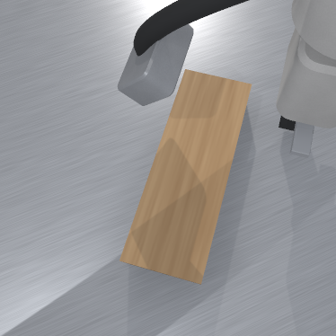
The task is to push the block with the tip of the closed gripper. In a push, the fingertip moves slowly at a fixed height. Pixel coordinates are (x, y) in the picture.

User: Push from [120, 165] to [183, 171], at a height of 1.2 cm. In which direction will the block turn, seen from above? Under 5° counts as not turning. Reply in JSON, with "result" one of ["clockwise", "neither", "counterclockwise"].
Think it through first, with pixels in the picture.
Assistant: In the picture, it goes mostly right.
The center of mass is at [192, 170].
The push's line passes through the center of mass.
Pushing right, through the center of mass, slides it with almost no turn.
Answer: {"result": "neither"}
